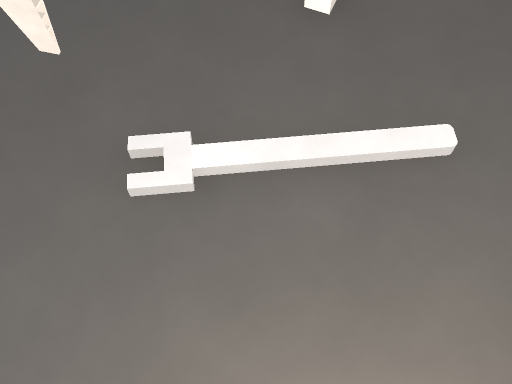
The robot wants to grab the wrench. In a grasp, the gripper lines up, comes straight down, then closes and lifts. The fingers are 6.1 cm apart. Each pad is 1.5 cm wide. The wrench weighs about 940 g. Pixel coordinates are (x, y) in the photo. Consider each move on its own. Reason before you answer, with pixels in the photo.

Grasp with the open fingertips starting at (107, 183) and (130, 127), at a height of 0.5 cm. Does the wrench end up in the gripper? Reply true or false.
Way in: clear.
The fingers overlap it by 0.9 cm from their tips.
They only catch its edge, so the first finger pushes it aside.
Answer: false

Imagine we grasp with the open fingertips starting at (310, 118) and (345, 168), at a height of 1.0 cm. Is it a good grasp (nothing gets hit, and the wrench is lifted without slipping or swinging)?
Way in: clear.
The fingers overlap it by 0.5 cm from their tips.
Width at the pads: 3.1 cm
Once gripped, the pads press on it about 20° from head-on.
Weight: about 940 g
Center of mass: (277, 153), 4.7 cm horizontally from the middle of where it's gripped
That's more twist than the pads can resist.
Answer: No
